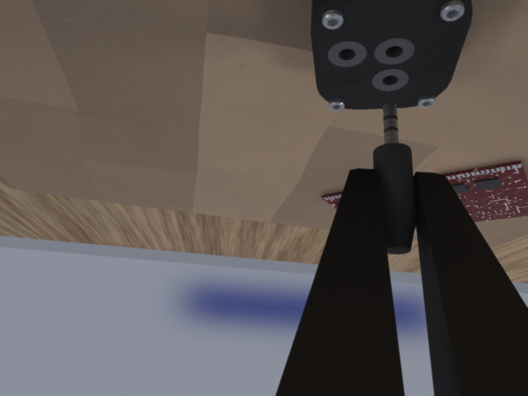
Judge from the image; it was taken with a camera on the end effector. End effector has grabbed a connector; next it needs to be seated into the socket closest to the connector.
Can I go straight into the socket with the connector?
Yes. It's lined up and straight, so guide it straight in.
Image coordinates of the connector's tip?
(389, 104)
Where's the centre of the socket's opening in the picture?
(390, 80)
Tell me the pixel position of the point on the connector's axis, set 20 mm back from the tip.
(393, 173)
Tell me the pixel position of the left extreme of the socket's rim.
(382, 81)
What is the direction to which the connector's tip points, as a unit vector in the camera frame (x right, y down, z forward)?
[0.07, -0.92, 0.39]
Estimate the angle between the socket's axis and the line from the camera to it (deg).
54 deg
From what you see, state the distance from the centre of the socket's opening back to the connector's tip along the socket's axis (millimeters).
7.9 mm
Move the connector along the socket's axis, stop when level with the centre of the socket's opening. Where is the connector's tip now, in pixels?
(388, 79)
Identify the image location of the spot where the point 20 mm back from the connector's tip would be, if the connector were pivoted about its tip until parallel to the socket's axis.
(392, 174)
